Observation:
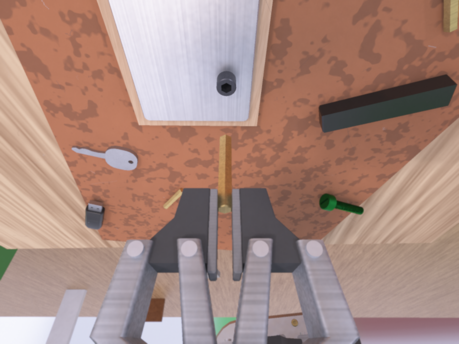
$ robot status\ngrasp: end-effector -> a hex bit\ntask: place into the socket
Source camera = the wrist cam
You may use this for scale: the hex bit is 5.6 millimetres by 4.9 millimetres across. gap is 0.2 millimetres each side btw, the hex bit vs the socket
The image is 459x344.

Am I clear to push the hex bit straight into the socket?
Yes. It's lined up and straight, so push it straight in.
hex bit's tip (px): (225, 138)
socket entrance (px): (226, 88)
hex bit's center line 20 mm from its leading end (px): (225, 175)
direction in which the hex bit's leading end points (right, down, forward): [0.01, -0.77, 0.64]
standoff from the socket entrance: 38.4 mm
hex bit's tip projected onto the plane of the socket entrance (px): (226, 88)
